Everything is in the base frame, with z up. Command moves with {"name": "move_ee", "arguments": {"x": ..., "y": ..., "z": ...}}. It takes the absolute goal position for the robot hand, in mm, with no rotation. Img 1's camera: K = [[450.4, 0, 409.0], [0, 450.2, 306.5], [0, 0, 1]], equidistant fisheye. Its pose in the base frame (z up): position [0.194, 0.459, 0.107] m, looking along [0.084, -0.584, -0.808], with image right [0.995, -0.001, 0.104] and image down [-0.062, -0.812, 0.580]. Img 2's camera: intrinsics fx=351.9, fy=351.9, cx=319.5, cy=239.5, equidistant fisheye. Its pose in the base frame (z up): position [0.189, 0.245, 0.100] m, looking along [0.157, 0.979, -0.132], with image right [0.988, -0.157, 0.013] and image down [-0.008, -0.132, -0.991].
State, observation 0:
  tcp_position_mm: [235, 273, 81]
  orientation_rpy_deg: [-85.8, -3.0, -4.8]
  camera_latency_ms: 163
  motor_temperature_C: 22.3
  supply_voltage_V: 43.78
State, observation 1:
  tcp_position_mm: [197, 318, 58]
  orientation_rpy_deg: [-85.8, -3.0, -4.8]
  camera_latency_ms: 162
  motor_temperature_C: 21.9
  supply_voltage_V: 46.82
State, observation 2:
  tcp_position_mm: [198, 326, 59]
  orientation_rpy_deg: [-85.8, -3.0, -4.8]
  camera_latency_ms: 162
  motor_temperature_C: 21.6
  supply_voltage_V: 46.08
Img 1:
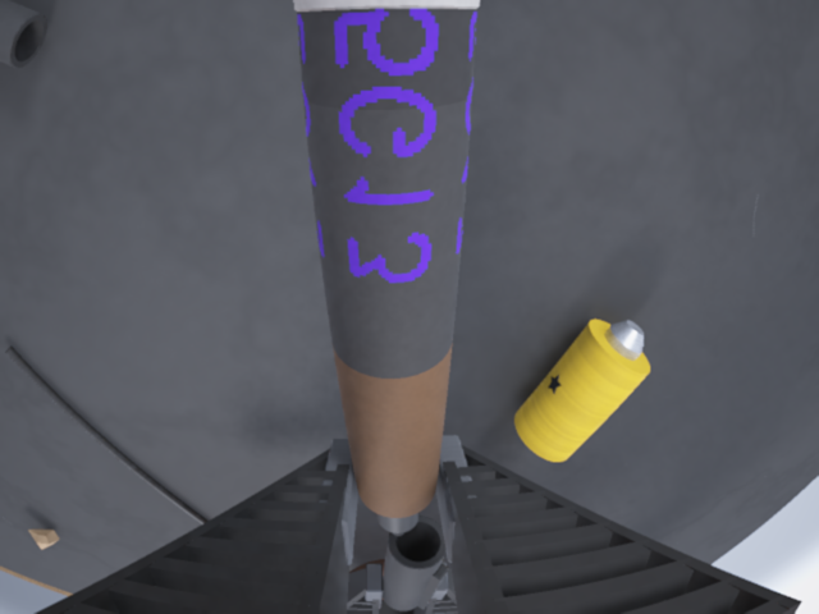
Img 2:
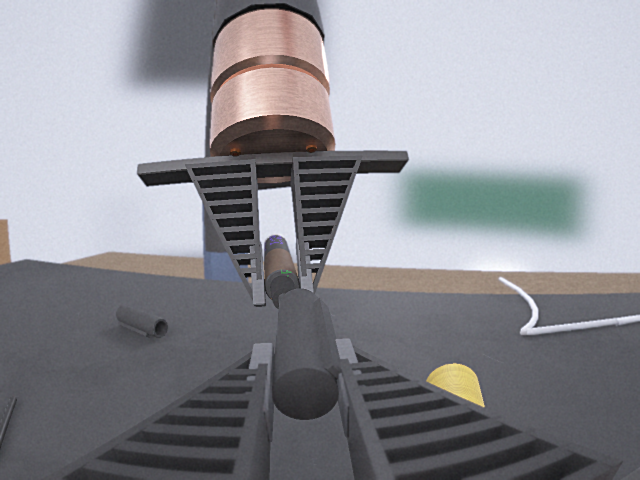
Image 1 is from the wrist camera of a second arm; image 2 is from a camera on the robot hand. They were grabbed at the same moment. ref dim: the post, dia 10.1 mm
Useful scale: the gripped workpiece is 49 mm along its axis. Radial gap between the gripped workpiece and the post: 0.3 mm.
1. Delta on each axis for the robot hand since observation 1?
[1, 8, 1]

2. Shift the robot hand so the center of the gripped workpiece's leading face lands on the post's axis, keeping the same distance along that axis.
{"name": "move_ee", "arguments": {"x": 194, "y": 326, "z": 57}}

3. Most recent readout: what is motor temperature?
21.6 C
